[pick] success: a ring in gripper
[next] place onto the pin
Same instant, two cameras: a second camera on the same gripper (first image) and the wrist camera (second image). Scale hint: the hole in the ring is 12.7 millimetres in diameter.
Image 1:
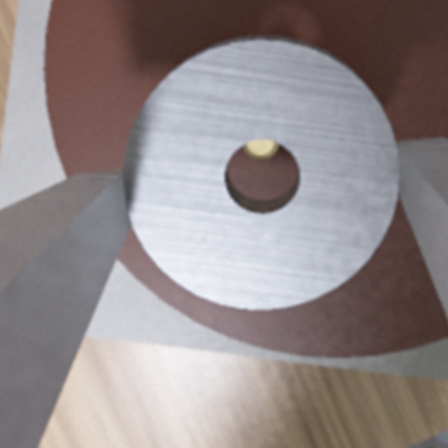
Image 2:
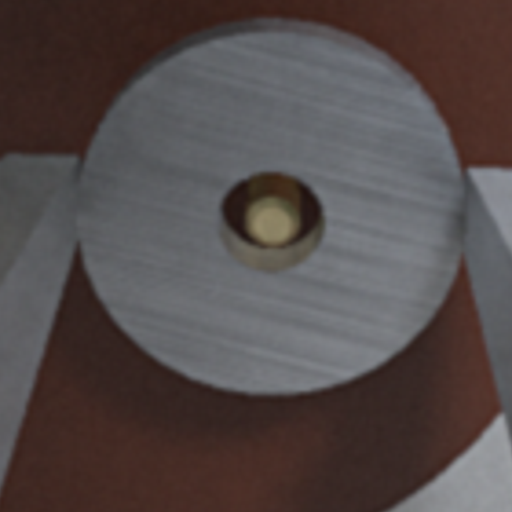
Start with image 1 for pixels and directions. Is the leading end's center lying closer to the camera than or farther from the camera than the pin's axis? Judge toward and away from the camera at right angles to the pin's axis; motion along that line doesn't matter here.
farther
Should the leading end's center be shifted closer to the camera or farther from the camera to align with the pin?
closer
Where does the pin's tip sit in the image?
(260, 141)
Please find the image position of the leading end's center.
(263, 164)
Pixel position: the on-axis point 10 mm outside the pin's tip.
(258, 157)
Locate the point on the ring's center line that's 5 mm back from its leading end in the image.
(262, 173)
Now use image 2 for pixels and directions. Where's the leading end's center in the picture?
(271, 201)
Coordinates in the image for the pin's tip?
(272, 225)
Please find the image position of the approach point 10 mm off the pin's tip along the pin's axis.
(271, 258)
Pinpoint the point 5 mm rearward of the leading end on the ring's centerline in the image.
(271, 216)
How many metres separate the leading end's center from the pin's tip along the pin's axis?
0.0015 m
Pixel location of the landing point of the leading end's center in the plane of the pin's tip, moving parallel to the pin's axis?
(271, 197)
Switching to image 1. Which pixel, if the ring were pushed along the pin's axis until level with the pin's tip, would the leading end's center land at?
(263, 162)
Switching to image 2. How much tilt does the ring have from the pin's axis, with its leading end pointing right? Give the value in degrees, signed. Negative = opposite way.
0.1
